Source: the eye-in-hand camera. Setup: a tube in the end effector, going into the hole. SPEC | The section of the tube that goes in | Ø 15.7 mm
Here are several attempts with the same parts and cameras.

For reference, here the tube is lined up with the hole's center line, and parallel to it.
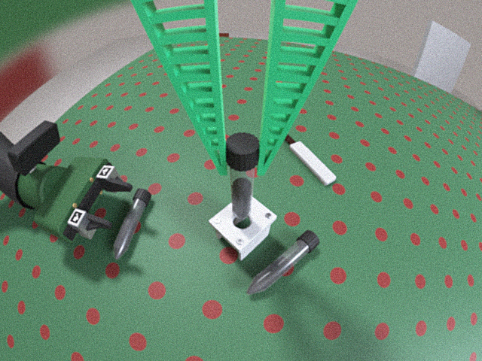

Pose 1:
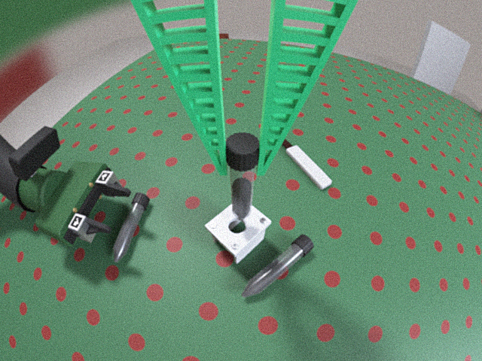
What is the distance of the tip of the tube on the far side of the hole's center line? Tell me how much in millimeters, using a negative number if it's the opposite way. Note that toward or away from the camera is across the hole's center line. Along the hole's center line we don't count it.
1
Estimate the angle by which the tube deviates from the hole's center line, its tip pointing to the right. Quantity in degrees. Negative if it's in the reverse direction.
0
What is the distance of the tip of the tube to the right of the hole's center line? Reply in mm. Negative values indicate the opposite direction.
4
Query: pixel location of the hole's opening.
(236, 224)

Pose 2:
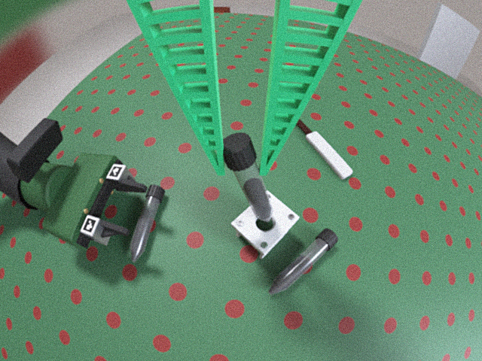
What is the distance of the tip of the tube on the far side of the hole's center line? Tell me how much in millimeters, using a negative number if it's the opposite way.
1
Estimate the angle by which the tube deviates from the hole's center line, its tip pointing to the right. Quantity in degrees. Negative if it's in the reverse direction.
21
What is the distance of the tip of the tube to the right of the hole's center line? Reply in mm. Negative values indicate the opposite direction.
2
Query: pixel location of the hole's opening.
(264, 221)

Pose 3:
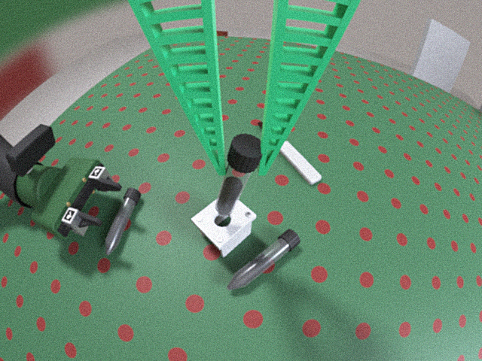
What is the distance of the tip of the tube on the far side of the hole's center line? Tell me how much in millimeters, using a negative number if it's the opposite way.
-2
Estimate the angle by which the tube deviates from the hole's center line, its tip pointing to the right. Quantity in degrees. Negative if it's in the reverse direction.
-14
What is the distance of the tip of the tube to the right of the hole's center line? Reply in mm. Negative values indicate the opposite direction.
0
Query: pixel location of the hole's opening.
(222, 218)

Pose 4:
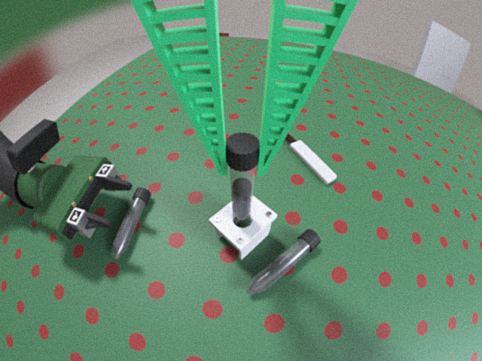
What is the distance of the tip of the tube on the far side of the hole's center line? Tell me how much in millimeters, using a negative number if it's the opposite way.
0
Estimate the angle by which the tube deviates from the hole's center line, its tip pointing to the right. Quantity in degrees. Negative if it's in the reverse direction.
0
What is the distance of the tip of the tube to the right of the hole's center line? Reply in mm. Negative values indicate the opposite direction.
0
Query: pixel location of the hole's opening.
(242, 218)

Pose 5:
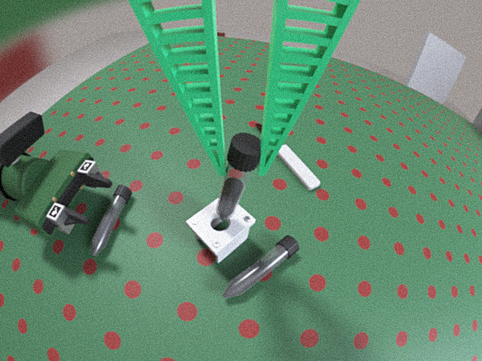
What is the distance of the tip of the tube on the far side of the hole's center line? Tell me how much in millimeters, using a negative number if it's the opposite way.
3
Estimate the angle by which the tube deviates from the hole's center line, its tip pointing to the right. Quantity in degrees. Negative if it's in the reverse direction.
-9
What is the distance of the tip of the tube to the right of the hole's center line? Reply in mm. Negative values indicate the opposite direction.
3
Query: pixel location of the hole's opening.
(219, 221)

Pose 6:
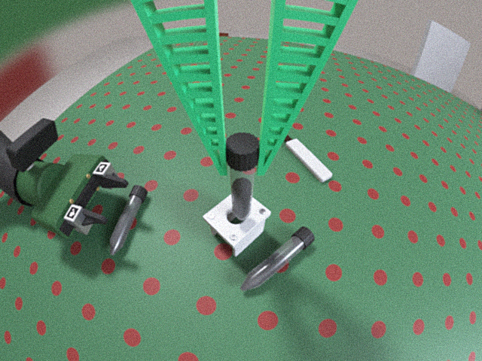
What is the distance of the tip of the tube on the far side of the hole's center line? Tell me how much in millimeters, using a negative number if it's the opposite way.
-3
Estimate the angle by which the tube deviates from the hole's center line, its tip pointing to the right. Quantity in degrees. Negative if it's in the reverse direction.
0
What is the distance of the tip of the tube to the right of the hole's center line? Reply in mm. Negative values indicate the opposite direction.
5
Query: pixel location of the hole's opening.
(235, 215)

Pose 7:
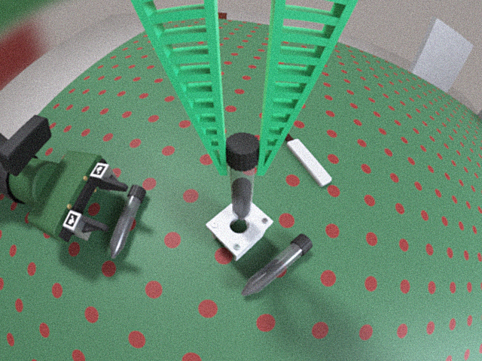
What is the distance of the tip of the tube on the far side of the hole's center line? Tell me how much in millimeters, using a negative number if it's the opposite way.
3
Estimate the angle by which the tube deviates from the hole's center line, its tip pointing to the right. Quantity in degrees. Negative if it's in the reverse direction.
4
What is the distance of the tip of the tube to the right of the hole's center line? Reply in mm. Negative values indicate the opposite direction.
2
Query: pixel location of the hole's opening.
(238, 224)
